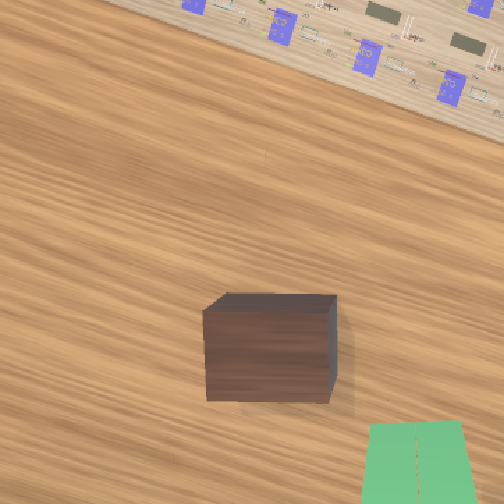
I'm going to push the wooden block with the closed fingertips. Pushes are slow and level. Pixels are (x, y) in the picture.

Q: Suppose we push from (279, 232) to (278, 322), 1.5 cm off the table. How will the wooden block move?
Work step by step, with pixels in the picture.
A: In the picture, it goes mostly down.
The center of mass is at (274, 345).
The push's line passes through the center of mass.
Pushing down, through the center of mass, slides it with almost no turn.
Answer: It slides along with almost no turn.
